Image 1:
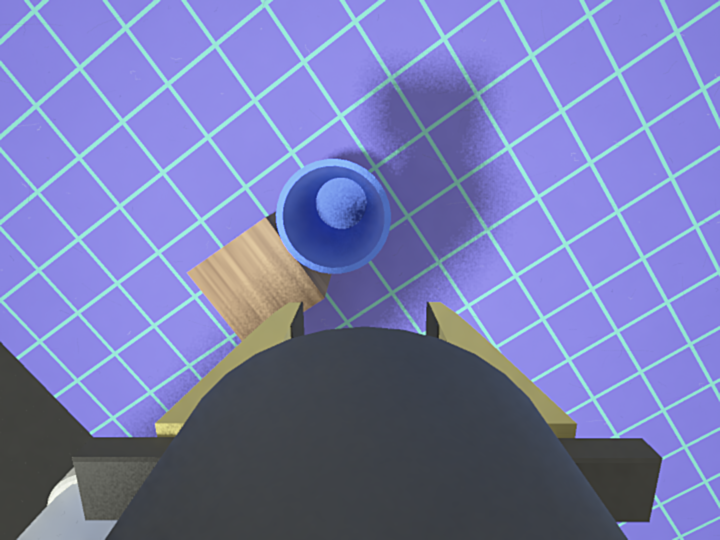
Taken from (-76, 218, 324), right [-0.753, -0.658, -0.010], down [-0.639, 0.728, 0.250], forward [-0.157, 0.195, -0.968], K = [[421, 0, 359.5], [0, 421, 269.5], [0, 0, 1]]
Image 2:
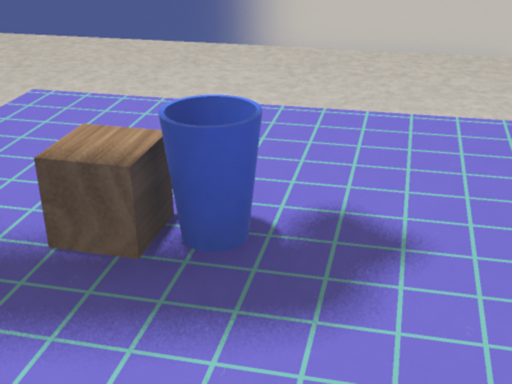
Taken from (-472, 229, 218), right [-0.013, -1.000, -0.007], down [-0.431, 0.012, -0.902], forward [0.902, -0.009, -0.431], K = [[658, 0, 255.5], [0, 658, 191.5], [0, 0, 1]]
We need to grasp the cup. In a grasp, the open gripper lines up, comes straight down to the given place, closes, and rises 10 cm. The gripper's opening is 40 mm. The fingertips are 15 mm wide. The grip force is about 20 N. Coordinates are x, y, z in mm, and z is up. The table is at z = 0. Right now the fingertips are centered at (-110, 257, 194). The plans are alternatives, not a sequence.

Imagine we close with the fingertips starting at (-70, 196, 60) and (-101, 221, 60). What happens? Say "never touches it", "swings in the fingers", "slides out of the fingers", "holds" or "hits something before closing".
hits something before closing

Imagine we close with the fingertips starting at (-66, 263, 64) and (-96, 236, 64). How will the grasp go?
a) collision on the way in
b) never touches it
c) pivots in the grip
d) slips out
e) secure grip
a

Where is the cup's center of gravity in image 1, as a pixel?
(338, 209)
